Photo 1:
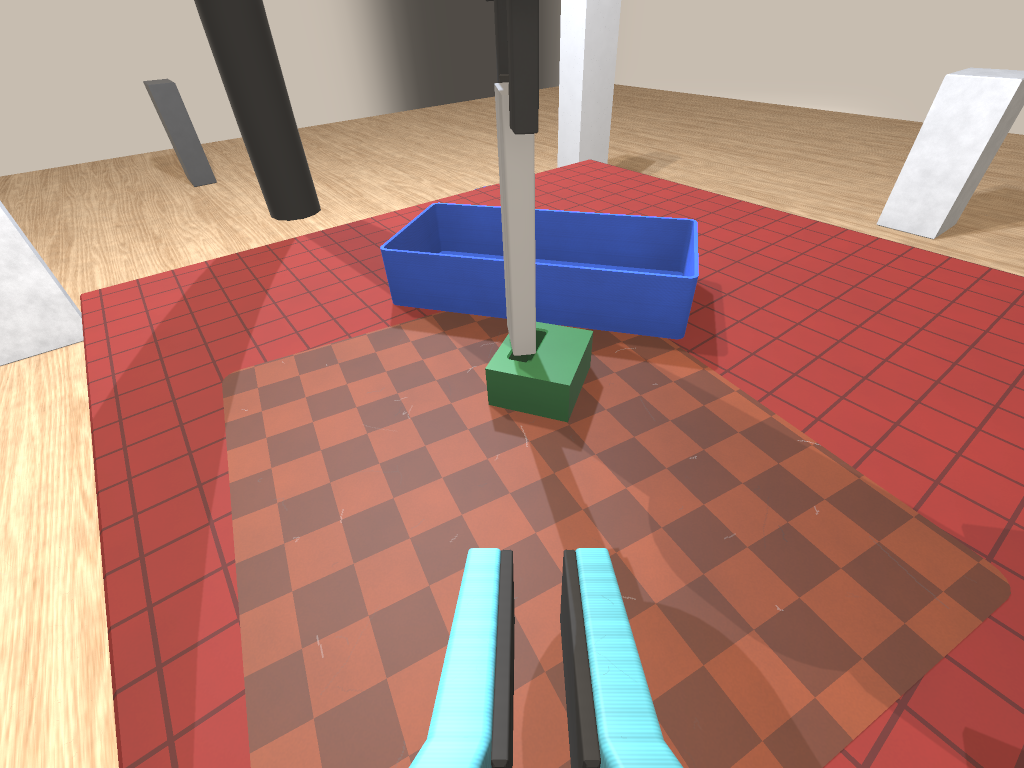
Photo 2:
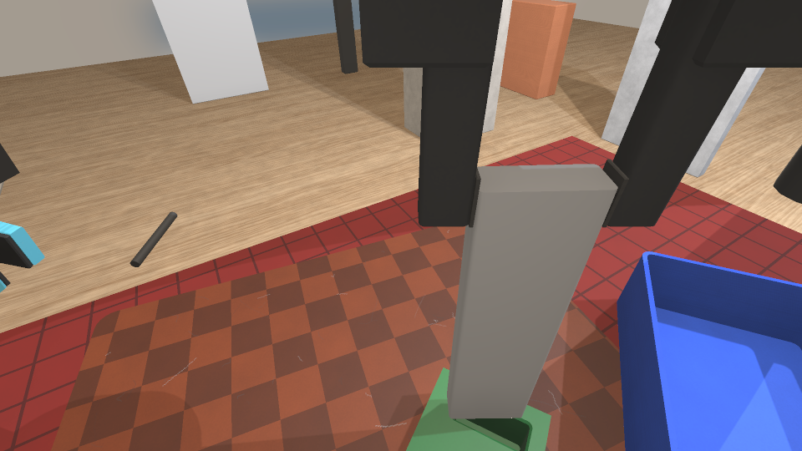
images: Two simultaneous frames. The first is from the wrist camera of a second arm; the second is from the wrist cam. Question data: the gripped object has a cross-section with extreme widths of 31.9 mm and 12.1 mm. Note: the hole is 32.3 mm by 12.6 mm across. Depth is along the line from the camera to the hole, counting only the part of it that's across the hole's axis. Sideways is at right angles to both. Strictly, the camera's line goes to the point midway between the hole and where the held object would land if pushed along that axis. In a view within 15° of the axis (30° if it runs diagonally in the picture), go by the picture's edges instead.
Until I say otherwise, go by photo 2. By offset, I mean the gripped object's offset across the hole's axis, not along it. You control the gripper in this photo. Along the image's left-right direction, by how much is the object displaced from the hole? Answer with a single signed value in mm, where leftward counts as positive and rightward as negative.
+5 mm
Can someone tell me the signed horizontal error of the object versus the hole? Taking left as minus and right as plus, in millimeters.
-5 mm
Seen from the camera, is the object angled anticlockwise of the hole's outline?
Yes
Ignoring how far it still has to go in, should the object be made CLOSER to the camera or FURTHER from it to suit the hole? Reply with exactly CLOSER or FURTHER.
CLOSER
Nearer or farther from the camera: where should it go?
nearer
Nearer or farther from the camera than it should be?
farther
